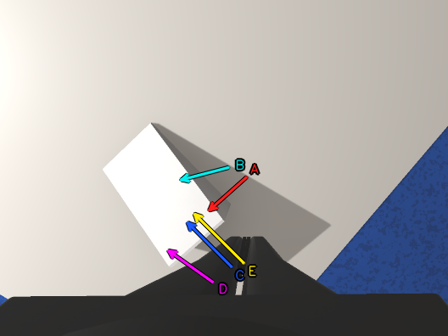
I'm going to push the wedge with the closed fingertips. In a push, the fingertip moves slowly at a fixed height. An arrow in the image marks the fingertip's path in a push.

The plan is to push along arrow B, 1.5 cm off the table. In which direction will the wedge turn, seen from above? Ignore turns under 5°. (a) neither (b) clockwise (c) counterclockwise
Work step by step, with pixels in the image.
The push goes from (228, 167) to (181, 179).
In the image, it goes mostly left.
The center of mass is at (175, 202).
The push's line passes above the center of mass.
Pushing left, above the center of mass, turns it counterclockwise.
Answer: c
